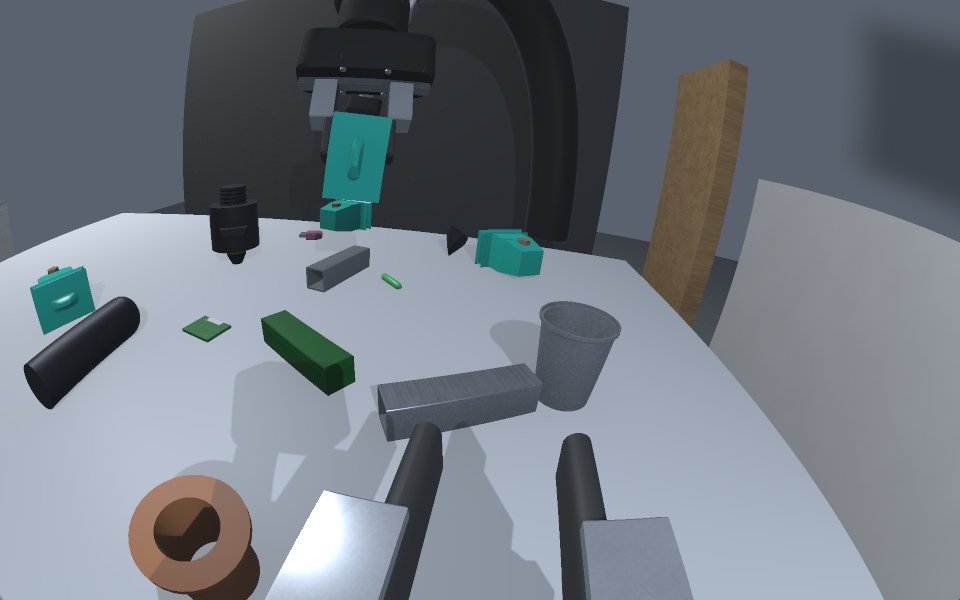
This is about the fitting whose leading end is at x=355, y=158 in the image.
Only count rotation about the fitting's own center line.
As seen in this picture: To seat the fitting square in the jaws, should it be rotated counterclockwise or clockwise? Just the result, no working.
Counterclockwise

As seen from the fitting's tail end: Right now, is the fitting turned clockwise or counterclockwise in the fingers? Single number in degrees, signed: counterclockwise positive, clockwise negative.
4.7
